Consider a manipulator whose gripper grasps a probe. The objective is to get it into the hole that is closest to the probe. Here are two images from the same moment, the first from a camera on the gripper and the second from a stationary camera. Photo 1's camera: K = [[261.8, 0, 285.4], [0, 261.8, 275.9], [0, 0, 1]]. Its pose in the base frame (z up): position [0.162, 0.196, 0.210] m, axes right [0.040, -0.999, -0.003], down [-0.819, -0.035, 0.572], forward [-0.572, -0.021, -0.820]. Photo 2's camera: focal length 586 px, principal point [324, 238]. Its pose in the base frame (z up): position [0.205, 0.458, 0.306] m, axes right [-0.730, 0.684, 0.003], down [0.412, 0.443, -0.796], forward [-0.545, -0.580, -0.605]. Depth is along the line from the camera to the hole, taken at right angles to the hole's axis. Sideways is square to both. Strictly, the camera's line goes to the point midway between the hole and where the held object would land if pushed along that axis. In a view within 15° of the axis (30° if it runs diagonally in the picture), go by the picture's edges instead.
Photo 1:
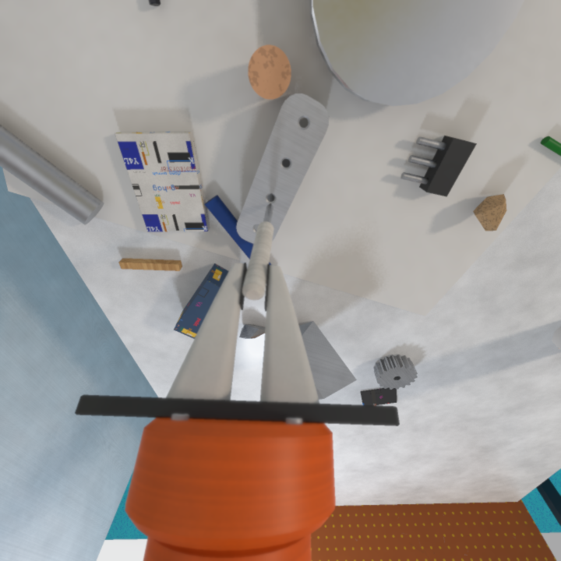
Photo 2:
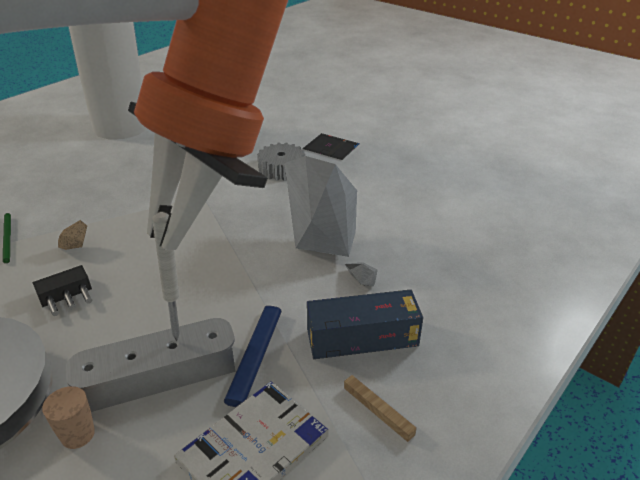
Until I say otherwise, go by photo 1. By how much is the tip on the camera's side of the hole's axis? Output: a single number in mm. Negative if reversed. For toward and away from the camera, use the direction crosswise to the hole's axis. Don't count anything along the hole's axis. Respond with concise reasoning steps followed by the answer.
Photo 1: tip at [270, 203], hole at [270, 198]
Photo 2: tip at [176, 341], hole at [172, 344]
Let g be the gap along the axis, d the offset away from photo 1's camera, and s the offset to the right in photo 1
s ≈ 0.5 mm
In photo 1 it looks 3.5 mm out along the axis: 0.32 g + 0.95 d = 3.5
In photo 2 it looks 1.7 mm out along the axis: 0.7 g + 0.18 d + 0.69 s = 1.7
Solving: g = 1.1 mm, d = 3.3 mm
Answer: -3.3

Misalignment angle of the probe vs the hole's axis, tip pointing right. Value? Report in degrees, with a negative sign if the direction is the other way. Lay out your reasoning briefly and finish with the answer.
Tip at [270, 203]
50 mm back along its center line: [263, 238]
If it were straight, that would be at [266, 234]
The difference has a component of 1.8 px left
At about 1.79 px/mm, that's 1.8 / 1.79 = 1.0 mm
Its back end leans asin(1.0 / 50) = 1° that way, so its tip points right
Answer: 1

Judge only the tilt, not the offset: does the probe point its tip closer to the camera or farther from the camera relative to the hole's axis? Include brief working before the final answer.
If it were straight, the probe would be seen about 20° from end-on
It's seen about 23° from end-on
Its back end leans 23 - 20 = 3° farther from the camera, so its tip points closer to the camera
Answer: Closer
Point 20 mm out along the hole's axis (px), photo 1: [269, 208]
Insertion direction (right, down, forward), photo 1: [0.00, -0.57, 0.82]
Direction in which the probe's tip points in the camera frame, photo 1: [0.03, -0.61, 0.79]
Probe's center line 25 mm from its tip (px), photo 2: [173, 312]
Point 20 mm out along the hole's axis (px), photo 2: [167, 322]
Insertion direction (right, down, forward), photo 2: [0.00, 0.80, 0.61]
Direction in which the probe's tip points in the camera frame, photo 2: [-0.06, 0.80, 0.59]
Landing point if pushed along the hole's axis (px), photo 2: [177, 342]
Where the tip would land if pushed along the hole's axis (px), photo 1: [270, 203]
